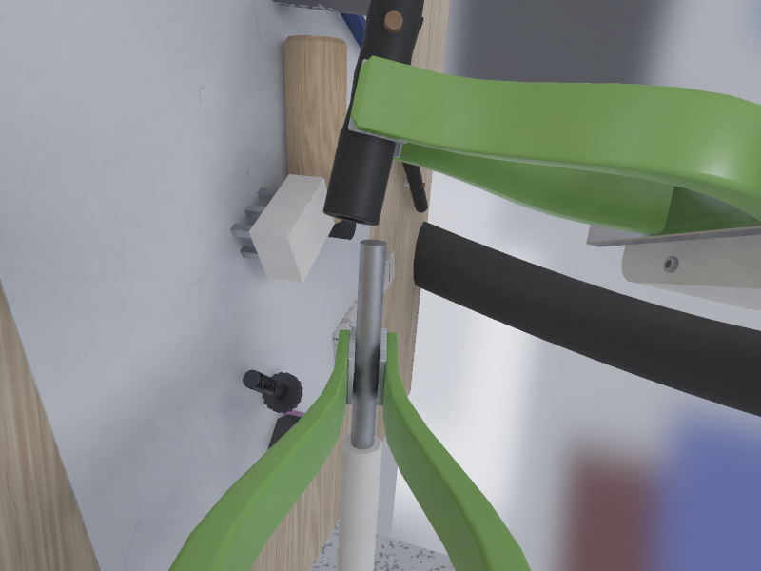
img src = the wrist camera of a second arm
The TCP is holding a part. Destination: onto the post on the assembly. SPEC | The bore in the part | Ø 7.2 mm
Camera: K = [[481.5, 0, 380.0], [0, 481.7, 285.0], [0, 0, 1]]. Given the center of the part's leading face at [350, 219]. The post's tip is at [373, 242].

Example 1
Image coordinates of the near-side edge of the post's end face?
[373, 245]
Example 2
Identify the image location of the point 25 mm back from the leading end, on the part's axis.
[372, 119]
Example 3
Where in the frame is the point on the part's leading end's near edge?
[351, 216]
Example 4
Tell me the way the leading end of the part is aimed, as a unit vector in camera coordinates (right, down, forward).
[-0.21, 0.98, 0.02]
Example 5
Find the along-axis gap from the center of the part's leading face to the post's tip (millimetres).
6
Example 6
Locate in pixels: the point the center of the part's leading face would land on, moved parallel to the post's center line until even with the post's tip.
[349, 241]
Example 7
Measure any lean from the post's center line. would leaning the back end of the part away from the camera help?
no
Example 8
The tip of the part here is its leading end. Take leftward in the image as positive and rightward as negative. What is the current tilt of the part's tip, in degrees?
10°
